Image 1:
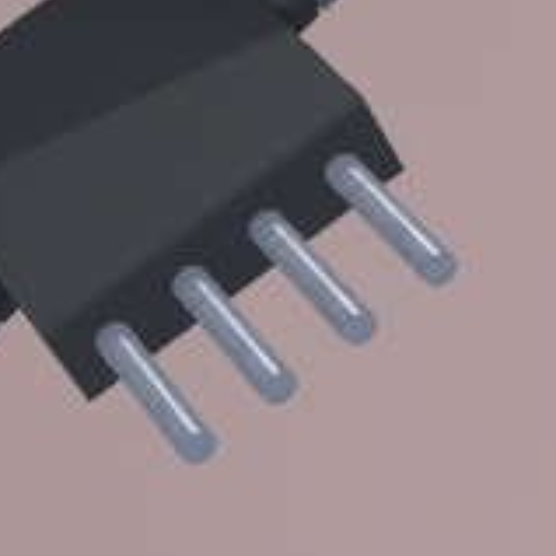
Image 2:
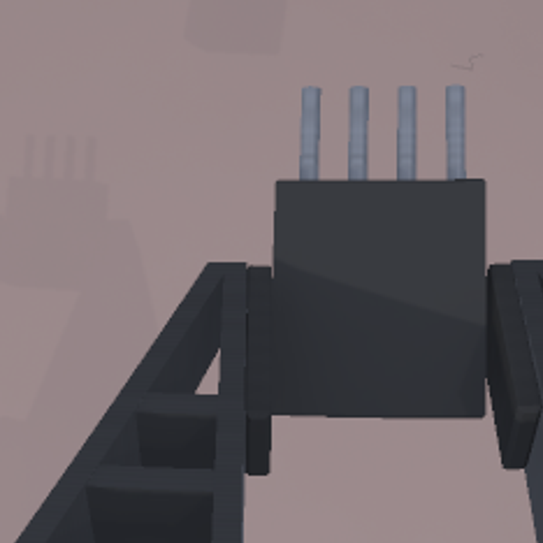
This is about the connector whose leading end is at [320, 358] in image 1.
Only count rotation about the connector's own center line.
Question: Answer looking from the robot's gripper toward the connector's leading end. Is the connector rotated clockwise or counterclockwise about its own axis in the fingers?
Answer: counterclockwise

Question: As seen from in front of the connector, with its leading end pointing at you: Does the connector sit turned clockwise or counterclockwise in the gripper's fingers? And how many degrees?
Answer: 9° clockwise
